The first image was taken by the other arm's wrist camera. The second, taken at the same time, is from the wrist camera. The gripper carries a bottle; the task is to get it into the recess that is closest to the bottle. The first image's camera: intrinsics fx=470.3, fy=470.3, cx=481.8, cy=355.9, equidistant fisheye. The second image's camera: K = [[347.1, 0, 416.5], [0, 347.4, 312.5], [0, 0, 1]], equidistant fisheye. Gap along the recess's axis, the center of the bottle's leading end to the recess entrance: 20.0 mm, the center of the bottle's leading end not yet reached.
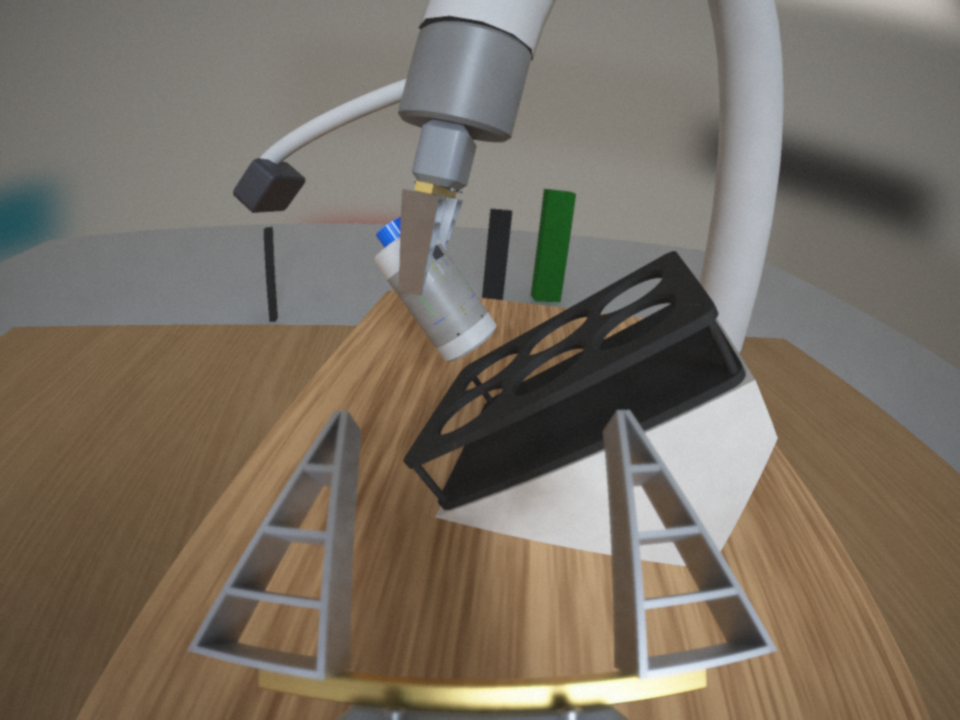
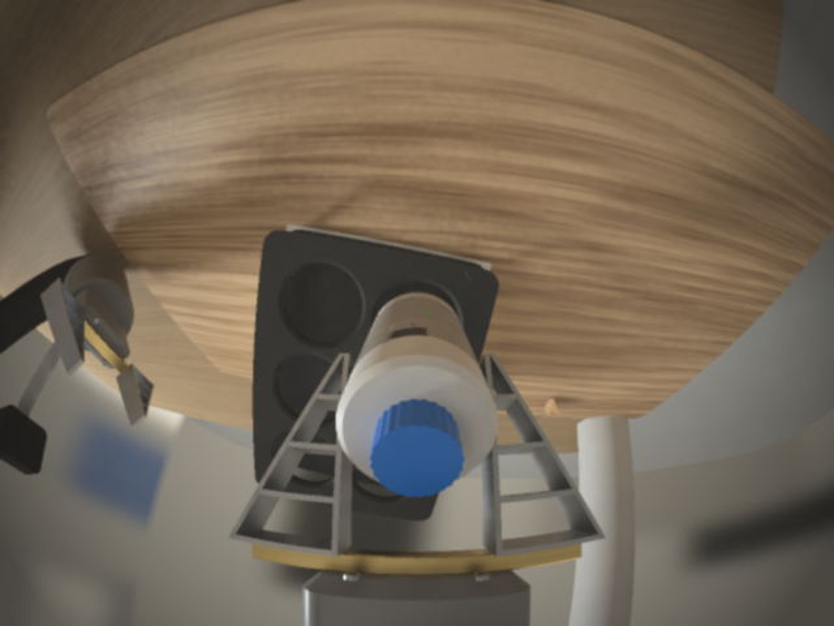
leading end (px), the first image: x=471, y=344
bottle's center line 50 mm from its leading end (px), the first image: x=428, y=282
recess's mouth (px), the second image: x=416, y=324
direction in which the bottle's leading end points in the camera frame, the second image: [0.00, -0.24, 0.97]
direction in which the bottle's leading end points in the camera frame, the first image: [0.56, 0.80, 0.21]
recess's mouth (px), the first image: x=488, y=367
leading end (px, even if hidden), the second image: x=416, y=335
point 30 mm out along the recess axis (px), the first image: x=463, y=332
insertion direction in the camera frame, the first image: [0.56, 0.80, 0.21]
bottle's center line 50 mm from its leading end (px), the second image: x=416, y=379
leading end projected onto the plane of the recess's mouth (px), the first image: x=488, y=368
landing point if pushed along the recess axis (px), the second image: x=416, y=324
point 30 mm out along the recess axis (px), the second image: x=417, y=342
